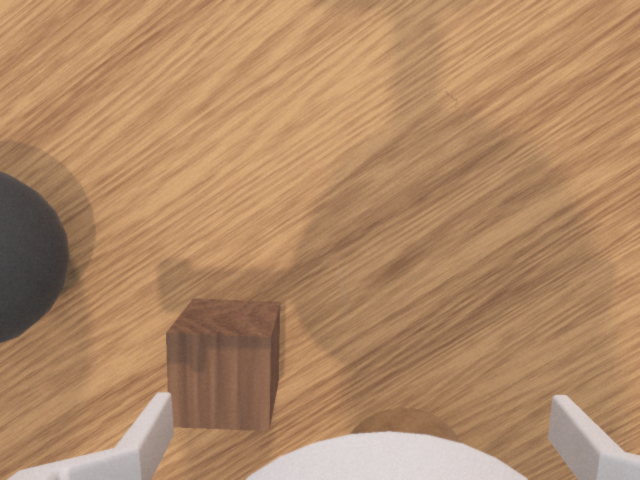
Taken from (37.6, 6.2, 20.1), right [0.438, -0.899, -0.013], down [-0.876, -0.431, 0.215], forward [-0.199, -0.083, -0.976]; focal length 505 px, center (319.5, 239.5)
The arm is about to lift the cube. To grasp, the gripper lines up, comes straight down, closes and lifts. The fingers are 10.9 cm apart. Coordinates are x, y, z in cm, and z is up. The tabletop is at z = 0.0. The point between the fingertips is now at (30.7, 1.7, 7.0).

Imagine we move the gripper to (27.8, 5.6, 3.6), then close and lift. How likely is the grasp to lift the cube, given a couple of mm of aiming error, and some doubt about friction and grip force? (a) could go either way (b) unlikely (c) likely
a

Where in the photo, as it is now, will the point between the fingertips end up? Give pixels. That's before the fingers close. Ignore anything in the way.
(221, 386)

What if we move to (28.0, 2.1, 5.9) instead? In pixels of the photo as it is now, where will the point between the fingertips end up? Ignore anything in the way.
(309, 463)

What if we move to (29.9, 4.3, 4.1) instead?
(278, 359)

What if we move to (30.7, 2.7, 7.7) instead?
(332, 418)

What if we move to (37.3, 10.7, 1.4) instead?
(209, 79)
